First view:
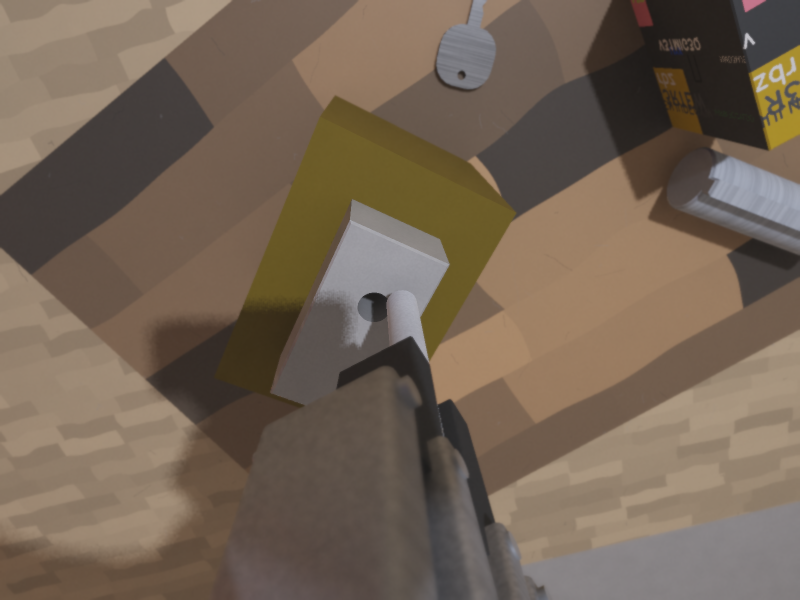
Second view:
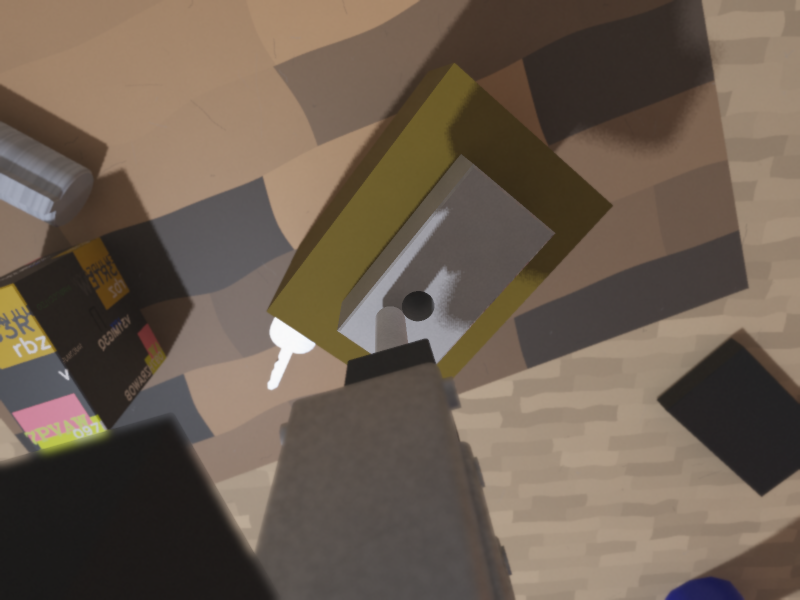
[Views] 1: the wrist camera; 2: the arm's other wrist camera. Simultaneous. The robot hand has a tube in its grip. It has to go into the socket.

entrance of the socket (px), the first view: [374, 307]
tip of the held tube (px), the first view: [401, 304]
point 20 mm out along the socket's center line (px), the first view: [374, 338]
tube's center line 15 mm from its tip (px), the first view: [404, 327]
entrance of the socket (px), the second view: [418, 306]
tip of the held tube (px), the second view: [390, 320]
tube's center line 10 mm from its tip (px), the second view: [390, 334]
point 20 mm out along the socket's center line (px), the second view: [423, 333]
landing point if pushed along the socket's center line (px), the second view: [389, 312]
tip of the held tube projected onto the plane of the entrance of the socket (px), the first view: [400, 295]
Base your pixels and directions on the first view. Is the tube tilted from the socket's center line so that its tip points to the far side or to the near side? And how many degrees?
0°
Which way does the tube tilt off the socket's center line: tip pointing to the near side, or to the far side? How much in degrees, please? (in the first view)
0°
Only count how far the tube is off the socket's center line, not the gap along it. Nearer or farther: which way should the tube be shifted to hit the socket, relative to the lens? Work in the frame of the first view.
Farther
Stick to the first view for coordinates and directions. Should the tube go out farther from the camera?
Yes
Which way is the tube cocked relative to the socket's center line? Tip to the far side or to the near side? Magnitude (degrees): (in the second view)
0°
